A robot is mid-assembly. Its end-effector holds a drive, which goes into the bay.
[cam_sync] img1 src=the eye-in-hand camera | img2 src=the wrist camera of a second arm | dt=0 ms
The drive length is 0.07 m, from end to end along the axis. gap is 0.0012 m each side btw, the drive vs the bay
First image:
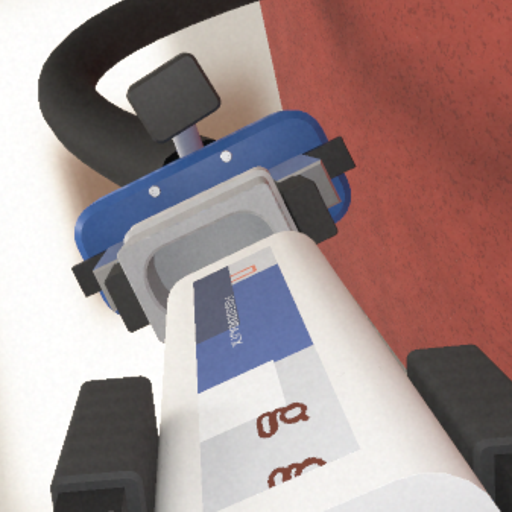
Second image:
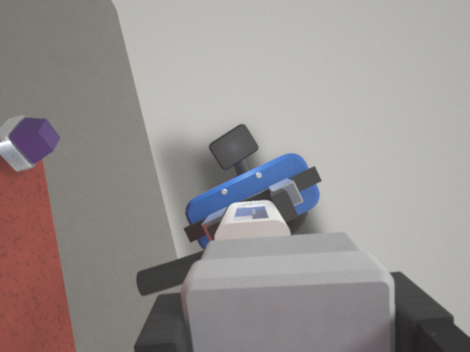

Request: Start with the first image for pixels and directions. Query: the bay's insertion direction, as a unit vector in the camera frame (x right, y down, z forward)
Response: [0.11, -0.08, 0.99]
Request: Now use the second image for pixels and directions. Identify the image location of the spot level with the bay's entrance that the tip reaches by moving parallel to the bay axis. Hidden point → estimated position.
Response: (250, 278)
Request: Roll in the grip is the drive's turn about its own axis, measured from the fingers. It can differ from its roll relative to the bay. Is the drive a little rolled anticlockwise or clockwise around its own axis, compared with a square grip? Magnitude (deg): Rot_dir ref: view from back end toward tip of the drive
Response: Anticlockwise, 20.6°
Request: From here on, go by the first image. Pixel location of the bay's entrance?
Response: (212, 265)
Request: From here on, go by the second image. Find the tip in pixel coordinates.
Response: (252, 240)
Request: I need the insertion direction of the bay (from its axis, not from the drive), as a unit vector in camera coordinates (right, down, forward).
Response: [-0.09, 0.16, -0.98]
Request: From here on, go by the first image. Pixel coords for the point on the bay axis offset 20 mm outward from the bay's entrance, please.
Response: (209, 289)
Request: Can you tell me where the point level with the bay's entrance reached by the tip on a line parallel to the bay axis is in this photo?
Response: (245, 251)
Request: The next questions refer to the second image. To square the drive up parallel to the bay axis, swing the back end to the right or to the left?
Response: Right
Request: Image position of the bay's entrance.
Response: (279, 276)
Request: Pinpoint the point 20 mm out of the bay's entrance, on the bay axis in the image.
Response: (275, 251)
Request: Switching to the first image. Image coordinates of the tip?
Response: (247, 290)
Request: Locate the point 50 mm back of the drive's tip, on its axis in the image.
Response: (291, 453)
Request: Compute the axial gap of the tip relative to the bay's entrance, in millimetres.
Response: 33.0 mm
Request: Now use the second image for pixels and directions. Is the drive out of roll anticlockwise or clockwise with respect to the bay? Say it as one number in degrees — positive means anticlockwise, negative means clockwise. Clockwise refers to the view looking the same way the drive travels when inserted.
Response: 0.2
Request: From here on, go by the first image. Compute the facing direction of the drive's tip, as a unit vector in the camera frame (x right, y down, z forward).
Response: [0.02, -0.16, 0.99]
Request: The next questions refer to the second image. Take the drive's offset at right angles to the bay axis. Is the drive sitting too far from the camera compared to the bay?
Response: Yes
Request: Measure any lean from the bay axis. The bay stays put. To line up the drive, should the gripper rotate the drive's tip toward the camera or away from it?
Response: Rotate the tip 7.0° away from the camera.
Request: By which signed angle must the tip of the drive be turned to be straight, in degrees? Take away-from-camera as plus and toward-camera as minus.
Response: +7.0°
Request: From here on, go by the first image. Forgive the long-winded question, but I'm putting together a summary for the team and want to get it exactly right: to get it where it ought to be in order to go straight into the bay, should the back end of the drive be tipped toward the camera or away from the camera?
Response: Toward
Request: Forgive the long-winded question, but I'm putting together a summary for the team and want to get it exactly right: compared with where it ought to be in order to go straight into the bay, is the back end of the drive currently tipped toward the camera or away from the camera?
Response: Away
